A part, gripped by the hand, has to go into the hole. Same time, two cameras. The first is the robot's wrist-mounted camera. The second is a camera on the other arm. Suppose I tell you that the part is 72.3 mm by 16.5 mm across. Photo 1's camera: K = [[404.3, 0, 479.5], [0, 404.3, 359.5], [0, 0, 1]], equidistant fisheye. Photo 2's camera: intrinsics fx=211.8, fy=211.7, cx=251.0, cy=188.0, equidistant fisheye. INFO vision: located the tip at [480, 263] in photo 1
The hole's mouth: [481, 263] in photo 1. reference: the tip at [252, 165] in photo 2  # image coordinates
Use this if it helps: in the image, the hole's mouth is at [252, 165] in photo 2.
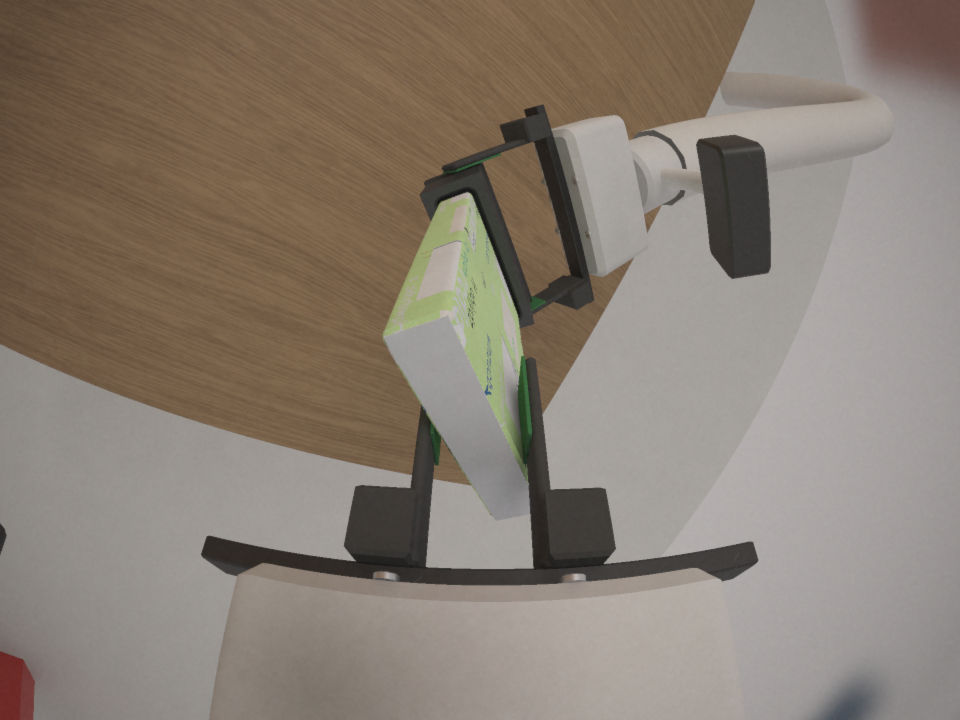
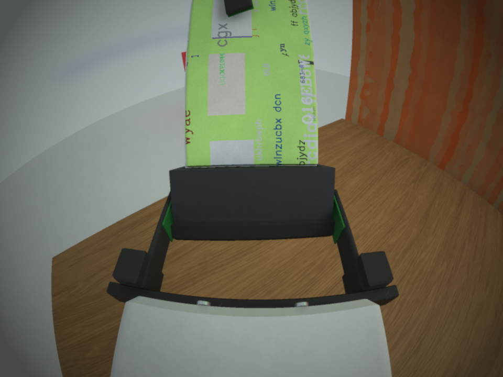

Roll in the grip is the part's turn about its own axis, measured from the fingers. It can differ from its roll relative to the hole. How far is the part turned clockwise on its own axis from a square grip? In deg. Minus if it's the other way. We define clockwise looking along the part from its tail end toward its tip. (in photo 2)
-21
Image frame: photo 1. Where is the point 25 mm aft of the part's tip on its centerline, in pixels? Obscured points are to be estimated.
[480, 284]
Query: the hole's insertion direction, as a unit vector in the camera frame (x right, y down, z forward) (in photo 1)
[0.01, -0.57, 0.82]
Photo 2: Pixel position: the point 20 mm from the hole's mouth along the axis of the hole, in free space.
[251, 129]
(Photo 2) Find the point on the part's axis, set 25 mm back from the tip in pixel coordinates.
[251, 120]
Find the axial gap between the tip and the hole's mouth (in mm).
0.2 mm
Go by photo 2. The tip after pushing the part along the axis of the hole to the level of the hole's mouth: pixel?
[252, 165]
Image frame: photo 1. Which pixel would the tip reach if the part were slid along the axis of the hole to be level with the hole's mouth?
[480, 263]
